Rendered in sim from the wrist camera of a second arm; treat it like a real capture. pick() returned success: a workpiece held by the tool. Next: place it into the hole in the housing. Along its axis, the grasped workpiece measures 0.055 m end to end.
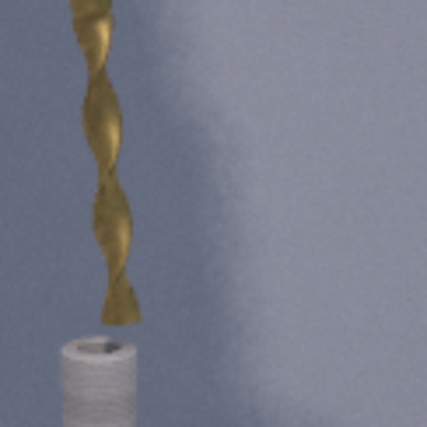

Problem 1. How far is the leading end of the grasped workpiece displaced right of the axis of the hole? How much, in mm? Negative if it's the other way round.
2.3
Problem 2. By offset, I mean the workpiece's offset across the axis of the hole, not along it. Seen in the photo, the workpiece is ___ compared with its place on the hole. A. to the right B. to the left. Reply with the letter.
A
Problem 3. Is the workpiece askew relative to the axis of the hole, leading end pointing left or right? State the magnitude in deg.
right, 5°
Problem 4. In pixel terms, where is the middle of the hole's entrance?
(98, 346)
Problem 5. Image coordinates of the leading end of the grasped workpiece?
(122, 322)
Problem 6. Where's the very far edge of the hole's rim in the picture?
(99, 340)
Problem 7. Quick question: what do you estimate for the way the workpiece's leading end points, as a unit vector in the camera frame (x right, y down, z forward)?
[0.10, 0.98, 0.16]
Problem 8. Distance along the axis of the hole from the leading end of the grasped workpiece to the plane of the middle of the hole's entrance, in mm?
2.9 mm
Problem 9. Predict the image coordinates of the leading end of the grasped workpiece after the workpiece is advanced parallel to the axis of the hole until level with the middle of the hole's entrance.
(122, 351)
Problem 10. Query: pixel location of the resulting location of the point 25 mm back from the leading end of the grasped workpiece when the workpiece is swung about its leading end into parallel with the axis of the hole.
(120, 69)
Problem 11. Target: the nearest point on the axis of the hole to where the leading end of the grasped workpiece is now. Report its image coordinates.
(98, 318)
